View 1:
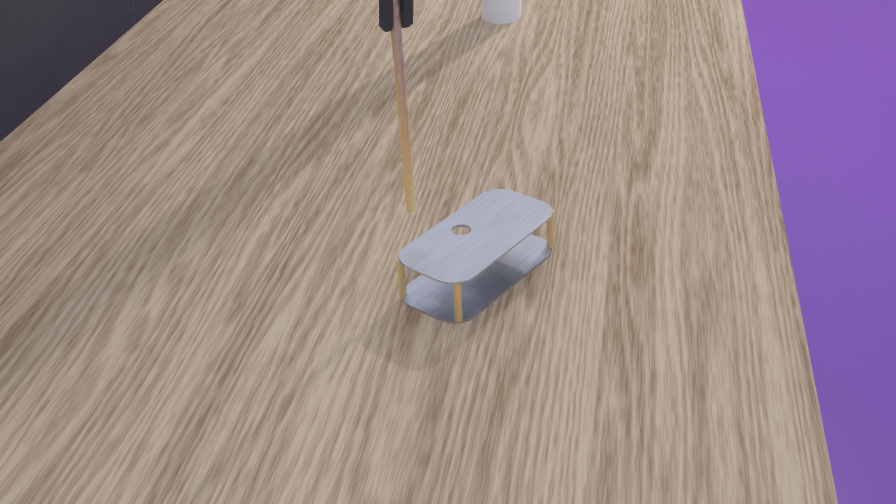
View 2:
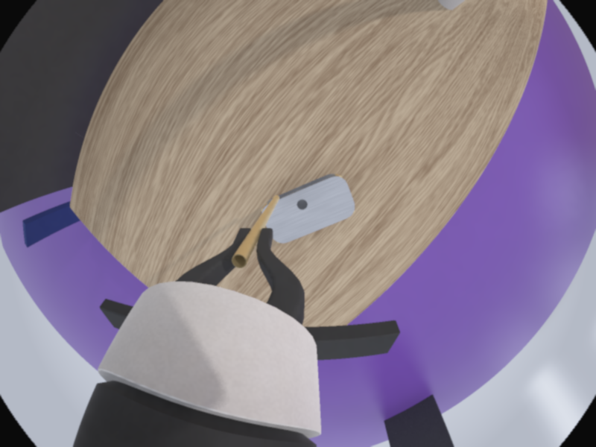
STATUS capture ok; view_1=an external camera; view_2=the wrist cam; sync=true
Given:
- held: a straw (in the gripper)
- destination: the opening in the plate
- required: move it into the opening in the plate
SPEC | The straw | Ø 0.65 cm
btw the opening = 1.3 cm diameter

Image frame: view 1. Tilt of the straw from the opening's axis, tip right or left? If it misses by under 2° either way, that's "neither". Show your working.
Tip at (411, 210)
50 mm back along its center line: (405, 139)
If it were straight, that would be at (406, 140)
The difference has a component of 1.2 px left
At about 1.63 px/mm, that's 1.2 / 1.63 = 0.7 mm
Its tail end leans asin(0.7 / 50) = 1° that way, so its tip points right
So: neither

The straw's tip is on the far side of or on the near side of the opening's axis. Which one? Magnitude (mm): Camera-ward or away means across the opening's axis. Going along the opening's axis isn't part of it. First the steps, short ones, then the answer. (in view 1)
View 1: tip at (411, 210), opening at (461, 229)
View 2: tip at (276, 198), opening at (302, 204)
Let g be the gap along the axis, d the offset away from view 1's camera, and s the offset to the right in view 1
s ≈ -31.5 mm
In view 1 it looks 13.5 mm out along the axis: 0.85 g + 0.53 d + 0.01 s = 13.5
In view 2 it looks -9.2 mm out along the axis: 0.23 g - 0.85 d + 0.48 s = -9.2
Solving: g = 17.6 mm, d = -2.2 mm
So: near side, 2.2 mm
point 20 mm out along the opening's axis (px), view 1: (460, 203)
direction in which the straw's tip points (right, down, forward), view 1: [0.06, 0.85, 0.52]
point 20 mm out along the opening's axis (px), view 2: (302, 208)
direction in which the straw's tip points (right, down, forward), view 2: [0.00, -0.28, 0.96]
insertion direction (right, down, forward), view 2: [0.01, -0.32, 0.95]
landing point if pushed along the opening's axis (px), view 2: (278, 195)
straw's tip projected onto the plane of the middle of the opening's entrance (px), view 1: (413, 234)

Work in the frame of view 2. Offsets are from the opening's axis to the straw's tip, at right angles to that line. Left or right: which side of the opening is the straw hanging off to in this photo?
left

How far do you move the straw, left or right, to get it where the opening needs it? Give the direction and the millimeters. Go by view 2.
29.2 mm right
